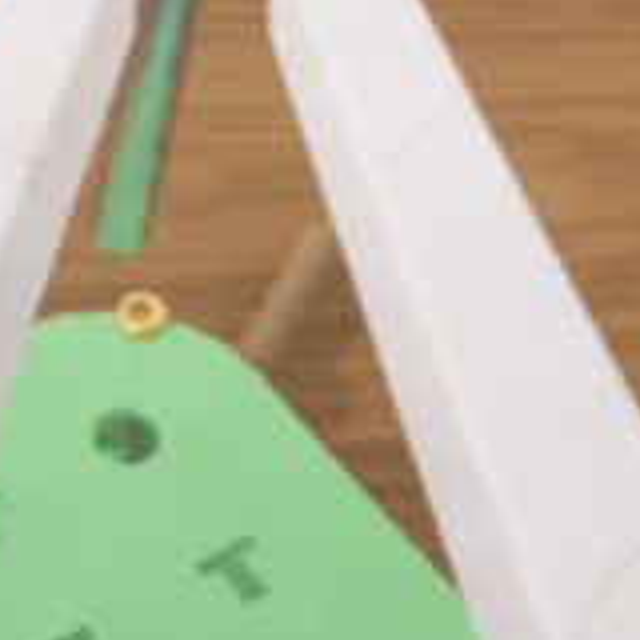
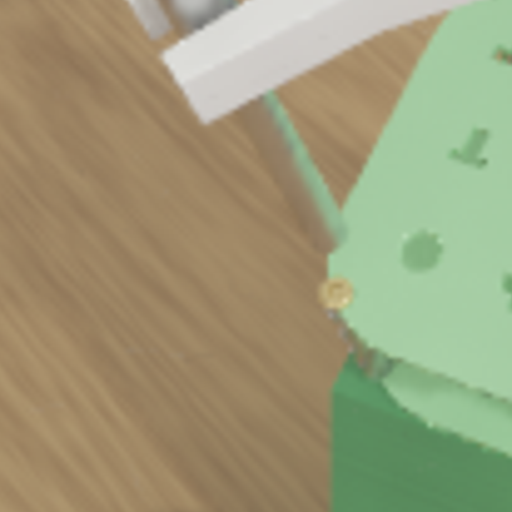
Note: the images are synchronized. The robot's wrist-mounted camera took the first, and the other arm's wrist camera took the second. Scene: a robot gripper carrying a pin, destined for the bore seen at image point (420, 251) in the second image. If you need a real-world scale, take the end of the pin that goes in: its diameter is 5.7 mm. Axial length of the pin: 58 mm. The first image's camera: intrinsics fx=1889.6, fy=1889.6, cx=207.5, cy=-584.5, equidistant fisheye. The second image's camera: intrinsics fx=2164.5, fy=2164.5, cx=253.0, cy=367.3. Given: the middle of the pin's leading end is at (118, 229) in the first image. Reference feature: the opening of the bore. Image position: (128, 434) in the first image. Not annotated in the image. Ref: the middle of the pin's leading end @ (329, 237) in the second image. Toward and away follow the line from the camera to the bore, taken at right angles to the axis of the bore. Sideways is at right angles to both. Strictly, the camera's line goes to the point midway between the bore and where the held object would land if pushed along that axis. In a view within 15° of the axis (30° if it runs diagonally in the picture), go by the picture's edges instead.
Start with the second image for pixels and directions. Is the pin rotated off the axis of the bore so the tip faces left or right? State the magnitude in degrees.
0°
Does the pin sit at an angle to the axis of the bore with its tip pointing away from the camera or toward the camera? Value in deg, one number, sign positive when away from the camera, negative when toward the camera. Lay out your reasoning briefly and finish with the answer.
Tip at (329, 237)
50 mm back along its center line: (199, 5)
If it were straight, that would be at (224, 49)
The difference has a component of 53.1 px away from the camera
At about 7.13 px/mm, that's 53.1 / 7.13 = 7.4 mm
Its tail end leans asin(7.4 / 50) = 9° that way, so its tip points toward the camera
So: -9
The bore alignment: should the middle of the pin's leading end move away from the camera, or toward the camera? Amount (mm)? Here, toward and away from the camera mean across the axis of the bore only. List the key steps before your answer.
The second image: tip at (329, 237), bore at (420, 251)
The first image: tip at (118, 229), bore at (128, 434)
Let g be the gap along the axis, d the offset away from the second image's camera, and s the offset to the right in the second image
s ≈ -10.2 mm
In the second image it looks 7.0 mm out along the axis: 0.47 g + 0.88 d + 0.03 s = 7.0
In the first image it looks 18.4 mm out along the axis: 0.52 g - 0.13 d - 0.84 s = 18.4
Solving: g = 18.5 mm, d = -1.6 mm
So: away, 1.6 mm
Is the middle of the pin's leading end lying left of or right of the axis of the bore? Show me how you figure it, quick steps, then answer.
Tip at (329, 237), bore at (420, 251)
Gap along the axis ≈ 18.4 mm
Pushed straight in, it lands at (361, 292)
Its miss has a component of 71.9 px left
Scale that way ≈ 7.05 px/mm
Offset = 71.9 / 7.05 = 10.2 mm
So: left
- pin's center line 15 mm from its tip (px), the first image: (141, 122)
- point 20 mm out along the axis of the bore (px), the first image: (122, 313)
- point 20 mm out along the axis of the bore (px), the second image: (390, 187)
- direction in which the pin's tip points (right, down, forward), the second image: [0.33, 0.49, 0.81]
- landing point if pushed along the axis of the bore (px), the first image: (123, 344)
